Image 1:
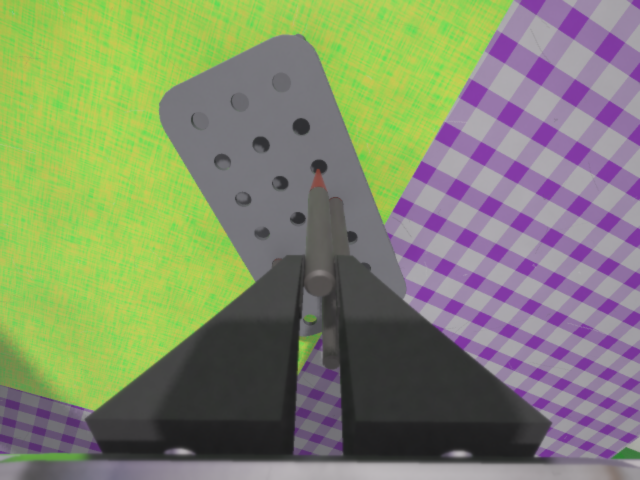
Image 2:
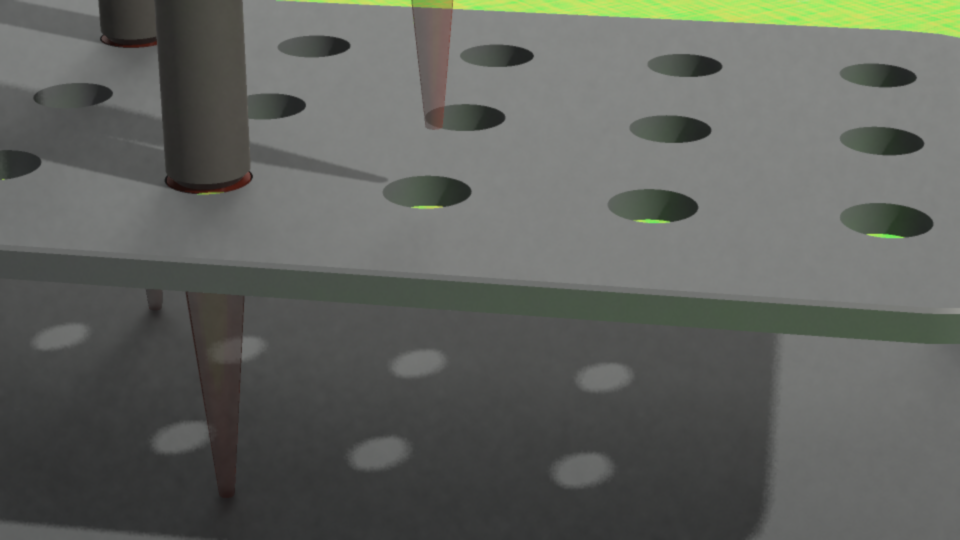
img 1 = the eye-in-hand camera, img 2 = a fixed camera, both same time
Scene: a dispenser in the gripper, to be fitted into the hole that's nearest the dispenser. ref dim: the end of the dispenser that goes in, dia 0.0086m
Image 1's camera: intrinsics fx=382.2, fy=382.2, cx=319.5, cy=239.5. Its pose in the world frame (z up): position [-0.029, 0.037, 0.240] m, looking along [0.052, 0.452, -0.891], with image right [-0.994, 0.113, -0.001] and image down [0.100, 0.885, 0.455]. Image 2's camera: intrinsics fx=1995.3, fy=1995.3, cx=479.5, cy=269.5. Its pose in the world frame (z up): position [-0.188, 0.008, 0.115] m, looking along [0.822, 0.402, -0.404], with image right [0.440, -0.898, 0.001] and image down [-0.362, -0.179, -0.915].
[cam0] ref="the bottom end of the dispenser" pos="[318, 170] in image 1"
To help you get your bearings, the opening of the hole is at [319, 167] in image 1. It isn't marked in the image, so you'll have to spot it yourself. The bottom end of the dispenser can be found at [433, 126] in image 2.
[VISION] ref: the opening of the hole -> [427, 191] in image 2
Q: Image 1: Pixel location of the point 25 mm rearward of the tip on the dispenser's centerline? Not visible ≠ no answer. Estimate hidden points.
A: [318, 186]

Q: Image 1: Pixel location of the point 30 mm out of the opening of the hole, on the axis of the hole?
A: [318, 186]

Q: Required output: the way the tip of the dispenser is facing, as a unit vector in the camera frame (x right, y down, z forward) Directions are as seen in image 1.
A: [-0.01, -0.45, 0.89]

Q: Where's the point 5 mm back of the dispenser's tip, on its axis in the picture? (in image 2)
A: [433, 79]

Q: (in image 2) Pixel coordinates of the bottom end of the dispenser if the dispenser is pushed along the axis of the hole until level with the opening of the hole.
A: [434, 191]

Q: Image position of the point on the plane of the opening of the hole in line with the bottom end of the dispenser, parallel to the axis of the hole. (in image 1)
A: [318, 166]

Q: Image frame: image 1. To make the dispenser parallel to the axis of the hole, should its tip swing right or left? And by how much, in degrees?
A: 1 degree right

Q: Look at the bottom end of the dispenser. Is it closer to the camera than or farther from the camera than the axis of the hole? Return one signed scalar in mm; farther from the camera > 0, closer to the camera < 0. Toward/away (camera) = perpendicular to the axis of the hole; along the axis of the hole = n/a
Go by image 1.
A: -0.6

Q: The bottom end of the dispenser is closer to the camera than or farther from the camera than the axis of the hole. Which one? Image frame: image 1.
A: closer

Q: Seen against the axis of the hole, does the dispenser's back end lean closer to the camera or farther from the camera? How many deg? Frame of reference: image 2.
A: 0 degrees
